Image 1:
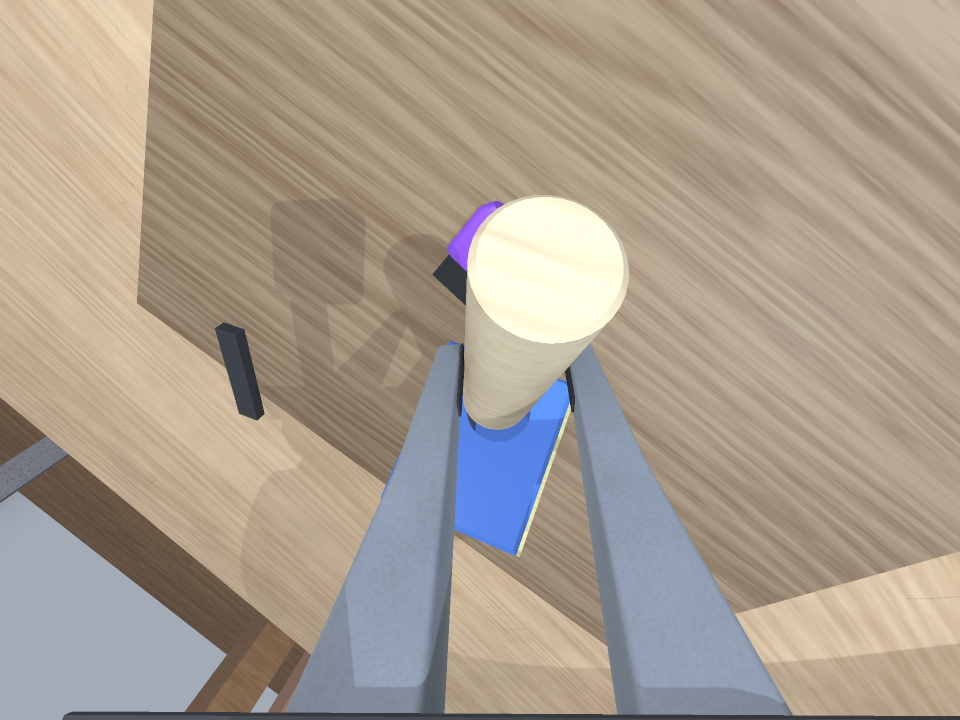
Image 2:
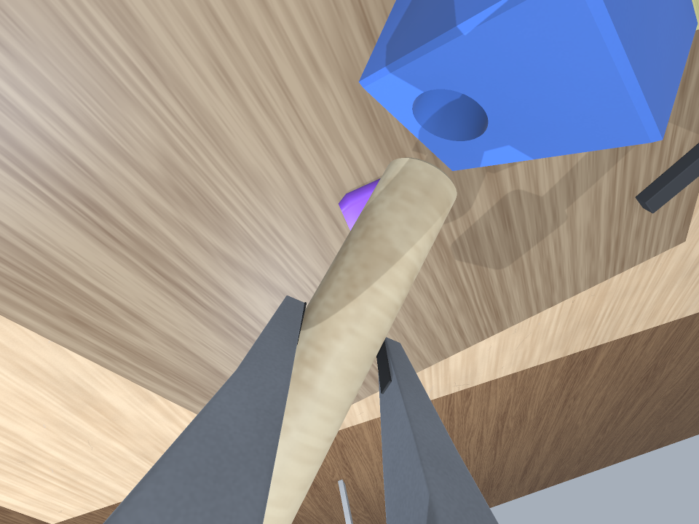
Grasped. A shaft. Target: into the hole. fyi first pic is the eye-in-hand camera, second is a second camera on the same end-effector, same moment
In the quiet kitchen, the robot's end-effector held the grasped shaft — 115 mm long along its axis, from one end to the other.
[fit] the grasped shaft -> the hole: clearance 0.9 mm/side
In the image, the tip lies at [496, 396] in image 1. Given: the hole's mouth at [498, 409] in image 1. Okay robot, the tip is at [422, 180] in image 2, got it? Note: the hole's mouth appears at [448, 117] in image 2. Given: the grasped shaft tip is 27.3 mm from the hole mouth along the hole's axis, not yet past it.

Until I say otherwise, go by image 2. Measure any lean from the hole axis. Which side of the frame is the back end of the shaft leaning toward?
Left

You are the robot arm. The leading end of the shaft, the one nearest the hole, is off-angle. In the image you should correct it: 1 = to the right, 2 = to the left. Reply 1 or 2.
2

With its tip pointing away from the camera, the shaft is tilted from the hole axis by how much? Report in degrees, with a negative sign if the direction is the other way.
5.5

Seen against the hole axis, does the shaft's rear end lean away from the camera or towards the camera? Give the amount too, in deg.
5.5° towards

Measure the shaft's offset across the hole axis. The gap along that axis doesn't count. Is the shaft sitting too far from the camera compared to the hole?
No

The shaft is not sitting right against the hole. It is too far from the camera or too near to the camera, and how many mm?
Too near to the camera, by 0.9 mm.
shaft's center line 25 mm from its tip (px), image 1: [502, 382]
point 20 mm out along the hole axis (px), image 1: [496, 398]
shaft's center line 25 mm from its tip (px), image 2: [390, 239]
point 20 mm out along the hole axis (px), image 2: [429, 164]
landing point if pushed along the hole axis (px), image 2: [448, 115]
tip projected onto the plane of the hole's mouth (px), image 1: [499, 411]
